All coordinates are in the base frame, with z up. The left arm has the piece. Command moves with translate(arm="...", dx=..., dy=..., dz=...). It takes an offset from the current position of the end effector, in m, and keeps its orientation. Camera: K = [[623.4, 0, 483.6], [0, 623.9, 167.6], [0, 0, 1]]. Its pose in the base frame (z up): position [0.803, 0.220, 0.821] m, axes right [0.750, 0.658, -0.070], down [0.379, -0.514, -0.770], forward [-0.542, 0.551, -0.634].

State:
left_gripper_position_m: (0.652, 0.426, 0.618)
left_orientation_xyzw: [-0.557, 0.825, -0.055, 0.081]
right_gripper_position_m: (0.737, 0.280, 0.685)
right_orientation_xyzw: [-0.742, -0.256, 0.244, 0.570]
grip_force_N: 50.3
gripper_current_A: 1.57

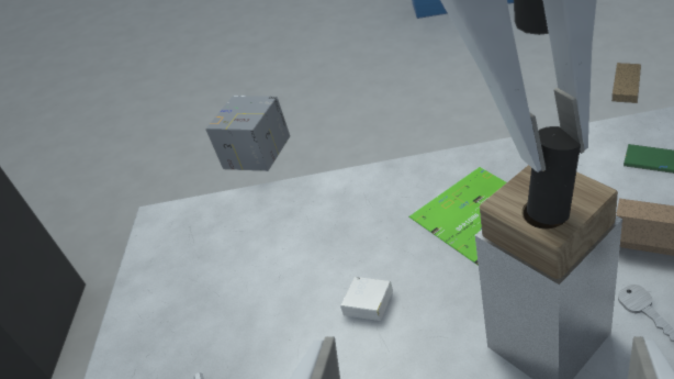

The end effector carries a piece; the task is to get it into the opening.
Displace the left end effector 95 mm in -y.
translate(arm="left", dx=0.000, dy=-0.095, dz=0.000)

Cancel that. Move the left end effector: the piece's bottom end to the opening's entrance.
translate(arm="left", dx=-0.002, dy=0.000, dz=-0.002)
